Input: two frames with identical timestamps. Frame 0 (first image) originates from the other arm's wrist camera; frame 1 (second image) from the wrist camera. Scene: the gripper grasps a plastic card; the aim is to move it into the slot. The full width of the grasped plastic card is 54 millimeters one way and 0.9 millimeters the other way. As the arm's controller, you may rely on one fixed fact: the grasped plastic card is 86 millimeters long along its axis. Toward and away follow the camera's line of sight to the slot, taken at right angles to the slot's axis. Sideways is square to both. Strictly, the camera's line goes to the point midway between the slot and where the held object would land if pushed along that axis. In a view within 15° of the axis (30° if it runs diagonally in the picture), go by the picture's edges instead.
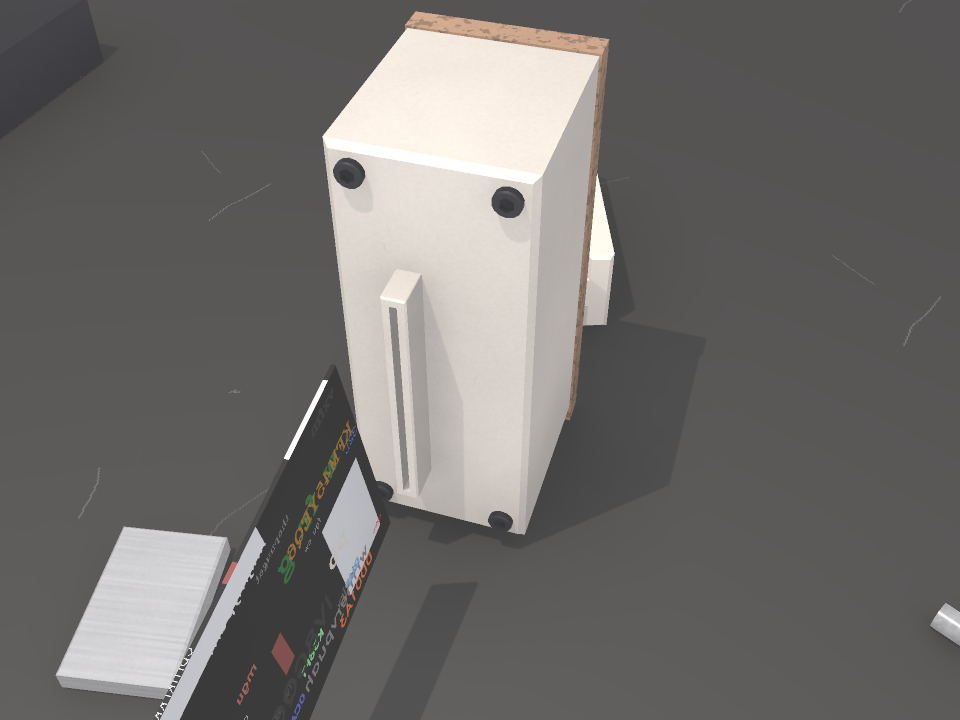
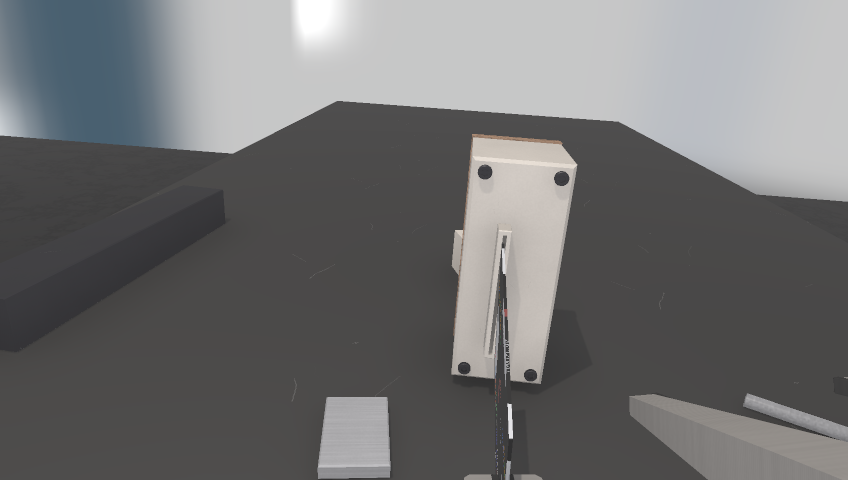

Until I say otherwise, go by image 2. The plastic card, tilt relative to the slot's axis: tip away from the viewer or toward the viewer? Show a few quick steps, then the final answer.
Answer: If it were straight, the plastic card would be seen about 27° from end-on
It's seen about 36° from end-on
Its tail end leans 36 - 27 = 9° away from the viewer, so its tip points toward the viewer
Final answer: toward
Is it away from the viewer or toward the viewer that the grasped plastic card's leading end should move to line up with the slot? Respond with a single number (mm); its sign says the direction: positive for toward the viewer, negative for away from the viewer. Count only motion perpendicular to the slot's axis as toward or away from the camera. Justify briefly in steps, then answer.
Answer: Image 2: tip at (498, 305), slot at (497, 297)
Image 1: tip at (364, 450), slot at (400, 407)
Let g be the gap along the axis, d the offset away from image 2's camera, and s the offset to the right in image 2
s ≈ 0.4 mm
In image 2 it looks 3.0 mm out along the axis: 0.44 g + 0.9 d = 3.0
In image 1 it looks 10.5 mm out along the axis: 0.78 g + 0.54 d - 0.33 s = 10.5
Solving: g = 17.1 mm, d = -5.0 mm
Final answer: -5.0
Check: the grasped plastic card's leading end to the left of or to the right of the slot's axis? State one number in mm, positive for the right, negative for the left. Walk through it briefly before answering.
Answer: Tip at (498, 305), slot at (497, 297)
Gap along the axis ≈ 17.4 mm
Pushed straight in, it lands at (497, 286)
Its miss has a component of 1.0 px to the right
Scale that way ≈ 2.46 px/mm
Offset = 1.0 / 2.46 = 0.4 mm
Final answer: 0.4
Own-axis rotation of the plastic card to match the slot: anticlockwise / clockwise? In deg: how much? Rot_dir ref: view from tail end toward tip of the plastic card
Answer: 4° clockwise
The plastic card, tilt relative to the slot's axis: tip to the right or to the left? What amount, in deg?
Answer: 2° right
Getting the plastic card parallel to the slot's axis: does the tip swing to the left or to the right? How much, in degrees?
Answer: 2° left
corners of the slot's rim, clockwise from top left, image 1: (388, 309), (396, 311), (409, 490), (403, 488)
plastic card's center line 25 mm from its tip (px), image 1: (312, 565)
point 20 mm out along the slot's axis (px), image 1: (363, 479)
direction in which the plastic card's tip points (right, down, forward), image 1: [0.30, -0.76, 0.57]
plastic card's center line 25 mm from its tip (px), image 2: (500, 349)
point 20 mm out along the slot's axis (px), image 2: (499, 321)
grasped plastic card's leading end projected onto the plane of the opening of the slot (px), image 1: (396, 389)
